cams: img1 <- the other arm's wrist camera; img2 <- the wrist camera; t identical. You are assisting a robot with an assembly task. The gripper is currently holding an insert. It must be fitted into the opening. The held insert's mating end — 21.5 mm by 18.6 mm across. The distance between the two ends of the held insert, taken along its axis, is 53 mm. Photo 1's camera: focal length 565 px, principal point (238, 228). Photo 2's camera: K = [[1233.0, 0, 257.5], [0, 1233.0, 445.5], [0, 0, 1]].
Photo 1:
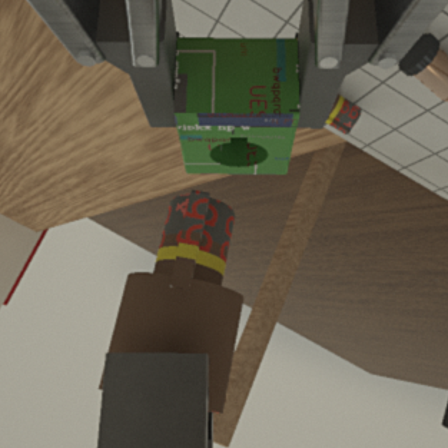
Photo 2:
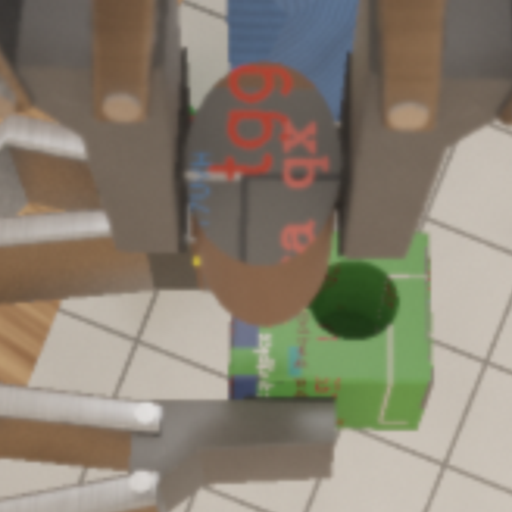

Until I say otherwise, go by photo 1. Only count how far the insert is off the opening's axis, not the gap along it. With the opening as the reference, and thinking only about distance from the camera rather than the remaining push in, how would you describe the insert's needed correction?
Further from the camera

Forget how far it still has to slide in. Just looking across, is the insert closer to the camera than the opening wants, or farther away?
closer

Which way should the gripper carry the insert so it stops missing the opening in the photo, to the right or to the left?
It should carry it to the right.

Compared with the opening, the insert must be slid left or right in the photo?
Right

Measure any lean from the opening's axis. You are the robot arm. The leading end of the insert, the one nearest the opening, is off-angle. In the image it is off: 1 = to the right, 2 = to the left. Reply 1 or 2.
1

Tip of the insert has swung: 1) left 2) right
2
